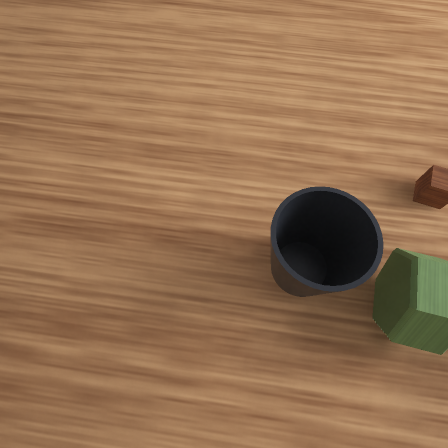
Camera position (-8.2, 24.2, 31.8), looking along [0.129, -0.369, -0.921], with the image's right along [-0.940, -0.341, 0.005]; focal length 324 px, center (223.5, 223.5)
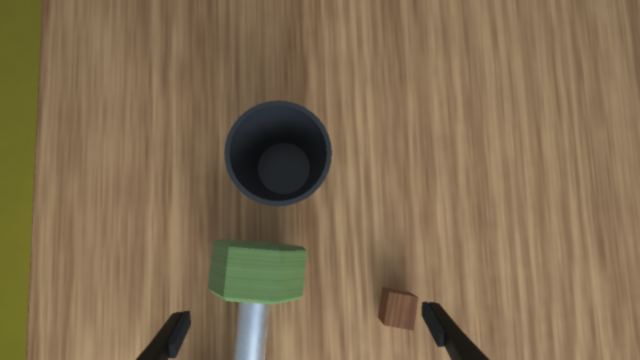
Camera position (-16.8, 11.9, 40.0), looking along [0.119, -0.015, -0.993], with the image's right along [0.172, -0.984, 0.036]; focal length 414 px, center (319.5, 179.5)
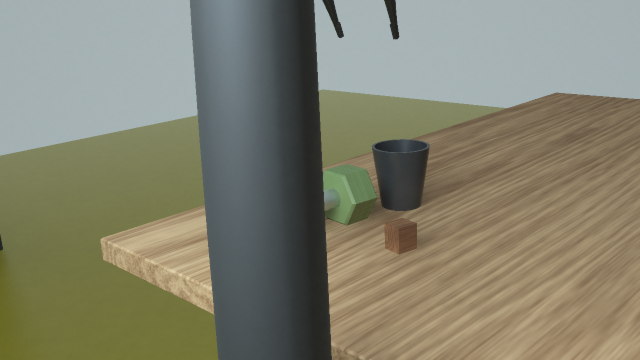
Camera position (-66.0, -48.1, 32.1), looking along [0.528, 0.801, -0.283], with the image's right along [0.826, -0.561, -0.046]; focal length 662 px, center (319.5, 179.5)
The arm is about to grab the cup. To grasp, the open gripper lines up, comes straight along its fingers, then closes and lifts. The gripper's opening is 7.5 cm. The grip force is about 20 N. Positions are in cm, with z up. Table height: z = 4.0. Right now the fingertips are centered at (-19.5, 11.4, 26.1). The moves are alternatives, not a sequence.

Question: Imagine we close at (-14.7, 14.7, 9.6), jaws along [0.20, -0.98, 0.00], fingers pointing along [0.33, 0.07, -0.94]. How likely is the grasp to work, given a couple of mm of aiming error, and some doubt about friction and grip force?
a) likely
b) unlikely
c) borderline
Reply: b

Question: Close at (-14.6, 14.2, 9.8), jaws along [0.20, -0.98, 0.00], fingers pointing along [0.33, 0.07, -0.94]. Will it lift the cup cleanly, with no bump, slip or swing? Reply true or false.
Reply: false

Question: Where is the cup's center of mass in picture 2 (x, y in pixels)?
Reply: (281, 162)

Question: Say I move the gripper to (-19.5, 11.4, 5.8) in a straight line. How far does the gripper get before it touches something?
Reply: About 15.8 cm

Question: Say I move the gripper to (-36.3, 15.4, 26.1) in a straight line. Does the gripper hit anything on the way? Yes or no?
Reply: No

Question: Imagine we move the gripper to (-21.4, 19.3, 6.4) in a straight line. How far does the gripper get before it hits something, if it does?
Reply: About 17.0 cm
